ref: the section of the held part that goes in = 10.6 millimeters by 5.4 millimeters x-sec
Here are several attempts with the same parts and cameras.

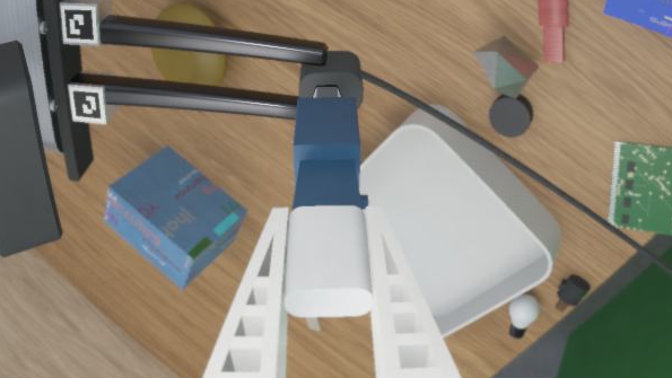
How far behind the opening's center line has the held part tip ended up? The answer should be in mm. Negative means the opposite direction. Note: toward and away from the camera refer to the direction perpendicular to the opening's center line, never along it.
0

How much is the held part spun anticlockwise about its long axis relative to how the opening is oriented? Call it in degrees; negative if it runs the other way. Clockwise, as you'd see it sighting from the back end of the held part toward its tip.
0.0

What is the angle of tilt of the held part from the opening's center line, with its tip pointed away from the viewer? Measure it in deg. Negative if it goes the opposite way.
+0.1

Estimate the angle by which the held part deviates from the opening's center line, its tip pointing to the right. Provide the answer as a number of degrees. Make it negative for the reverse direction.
0.0

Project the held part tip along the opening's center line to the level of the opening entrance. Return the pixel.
(326, 91)

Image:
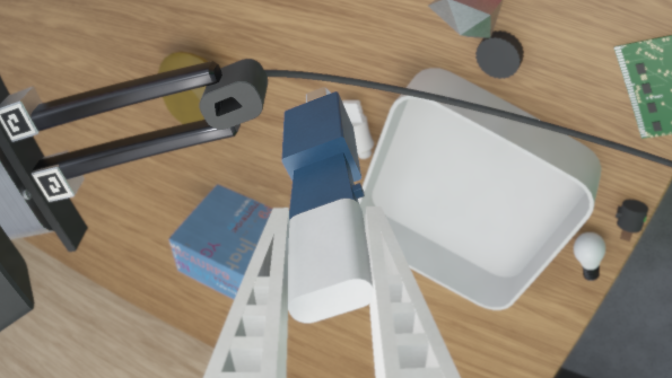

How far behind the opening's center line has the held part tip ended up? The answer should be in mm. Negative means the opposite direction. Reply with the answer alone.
-11

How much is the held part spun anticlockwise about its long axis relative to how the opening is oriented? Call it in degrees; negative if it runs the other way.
+0.8

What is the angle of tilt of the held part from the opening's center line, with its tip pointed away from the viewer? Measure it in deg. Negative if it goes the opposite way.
+1.2

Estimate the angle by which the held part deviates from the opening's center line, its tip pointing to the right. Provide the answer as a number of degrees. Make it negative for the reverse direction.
-1.9

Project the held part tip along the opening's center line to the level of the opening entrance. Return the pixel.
(318, 94)

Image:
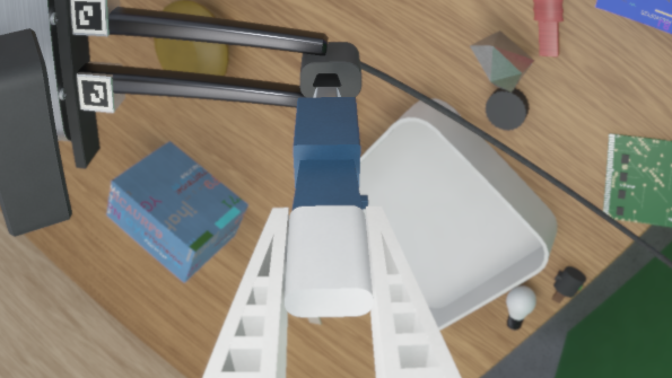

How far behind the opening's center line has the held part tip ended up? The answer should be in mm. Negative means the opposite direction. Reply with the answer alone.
0

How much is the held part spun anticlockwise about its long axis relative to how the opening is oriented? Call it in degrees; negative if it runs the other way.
0.0

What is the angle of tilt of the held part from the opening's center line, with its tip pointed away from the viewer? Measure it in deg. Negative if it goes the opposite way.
0.0

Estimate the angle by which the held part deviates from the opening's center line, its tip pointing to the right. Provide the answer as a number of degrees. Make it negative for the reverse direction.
0.0

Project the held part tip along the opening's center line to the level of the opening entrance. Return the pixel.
(327, 80)

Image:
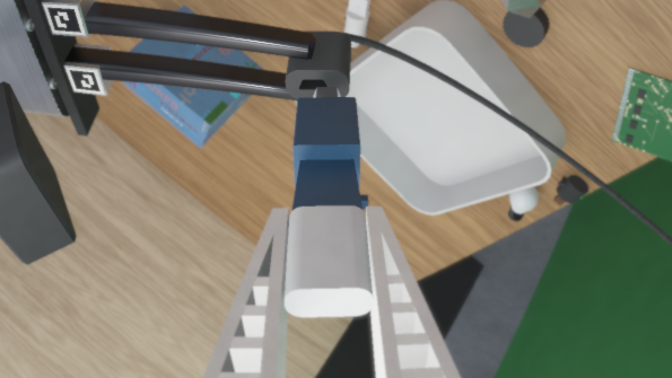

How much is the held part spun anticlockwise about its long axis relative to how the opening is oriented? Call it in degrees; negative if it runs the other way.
-1.0

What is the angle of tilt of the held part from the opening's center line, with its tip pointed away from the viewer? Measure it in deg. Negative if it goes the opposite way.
+21.9

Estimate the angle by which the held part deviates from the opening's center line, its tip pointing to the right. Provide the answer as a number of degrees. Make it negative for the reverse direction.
-1.6

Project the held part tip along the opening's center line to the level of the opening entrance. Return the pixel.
(327, 84)

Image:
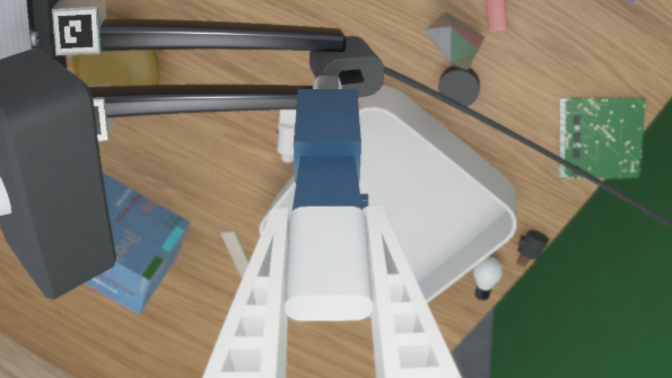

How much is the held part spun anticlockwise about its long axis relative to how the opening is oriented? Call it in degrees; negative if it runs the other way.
0.0

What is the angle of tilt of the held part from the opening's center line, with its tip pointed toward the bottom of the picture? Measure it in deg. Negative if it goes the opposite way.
-2.3

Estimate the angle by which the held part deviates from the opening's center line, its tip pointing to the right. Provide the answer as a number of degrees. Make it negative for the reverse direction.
+14.9

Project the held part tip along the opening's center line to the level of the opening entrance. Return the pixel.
(326, 80)

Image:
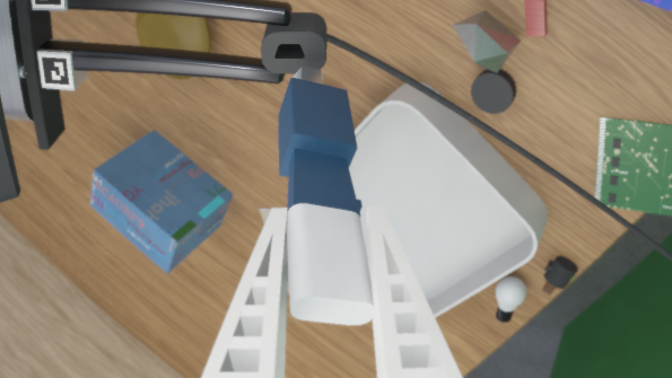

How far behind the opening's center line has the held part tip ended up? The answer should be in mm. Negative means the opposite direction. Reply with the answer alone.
+5

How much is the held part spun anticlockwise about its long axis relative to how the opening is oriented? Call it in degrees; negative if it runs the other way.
-18.0

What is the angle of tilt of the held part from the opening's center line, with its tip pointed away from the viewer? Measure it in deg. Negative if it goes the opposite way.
-5.4

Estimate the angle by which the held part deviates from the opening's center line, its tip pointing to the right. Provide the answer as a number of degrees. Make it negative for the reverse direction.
-4.7

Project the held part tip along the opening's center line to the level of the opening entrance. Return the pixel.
(310, 66)

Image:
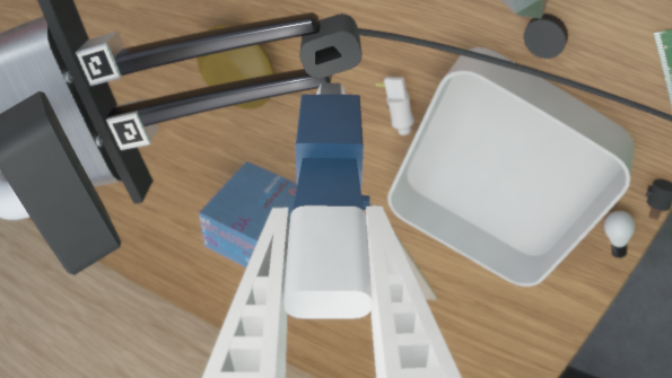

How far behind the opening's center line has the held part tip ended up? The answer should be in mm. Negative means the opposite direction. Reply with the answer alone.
+5

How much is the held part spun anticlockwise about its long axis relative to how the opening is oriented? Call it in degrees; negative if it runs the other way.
-19.8

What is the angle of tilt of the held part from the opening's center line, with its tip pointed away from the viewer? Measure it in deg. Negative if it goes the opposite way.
-1.1

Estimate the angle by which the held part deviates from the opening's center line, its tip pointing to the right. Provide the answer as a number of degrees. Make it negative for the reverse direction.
+0.8

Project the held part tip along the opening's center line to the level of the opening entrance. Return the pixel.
(331, 66)

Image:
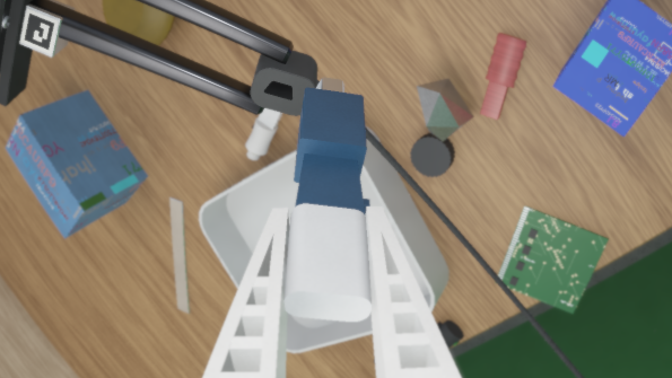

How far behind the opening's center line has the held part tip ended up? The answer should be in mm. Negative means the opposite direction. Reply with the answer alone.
-4

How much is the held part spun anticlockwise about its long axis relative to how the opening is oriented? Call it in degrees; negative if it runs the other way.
+9.9

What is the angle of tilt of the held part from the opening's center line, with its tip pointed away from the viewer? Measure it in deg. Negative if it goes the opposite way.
-2.3

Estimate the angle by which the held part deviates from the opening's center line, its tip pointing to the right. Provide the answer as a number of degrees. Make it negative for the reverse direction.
+0.7

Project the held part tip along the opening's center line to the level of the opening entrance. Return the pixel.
(331, 84)
